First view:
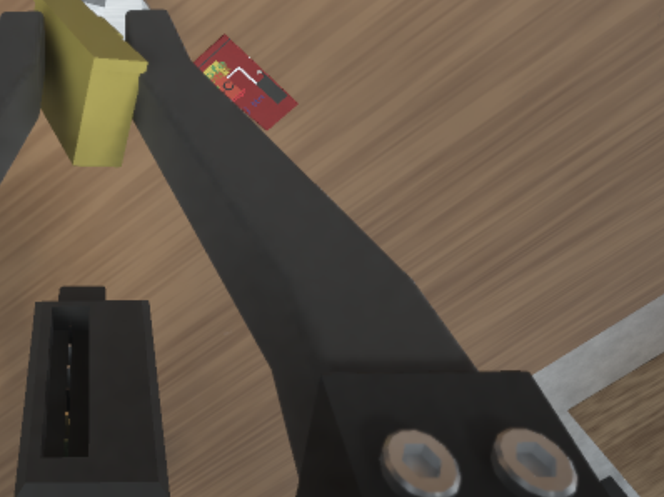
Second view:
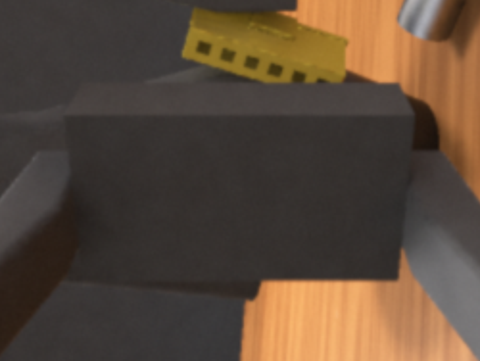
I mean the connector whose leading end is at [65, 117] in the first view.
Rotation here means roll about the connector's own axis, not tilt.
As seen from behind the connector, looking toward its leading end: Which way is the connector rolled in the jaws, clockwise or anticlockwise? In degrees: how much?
18 degrees anticlockwise

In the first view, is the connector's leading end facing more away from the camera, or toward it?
Away

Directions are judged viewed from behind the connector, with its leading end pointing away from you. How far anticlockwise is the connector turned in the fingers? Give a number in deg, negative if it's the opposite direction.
18

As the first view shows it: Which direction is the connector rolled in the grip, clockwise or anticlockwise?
Anticlockwise

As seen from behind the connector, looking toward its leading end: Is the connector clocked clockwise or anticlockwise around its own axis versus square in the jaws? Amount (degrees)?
18 degrees anticlockwise
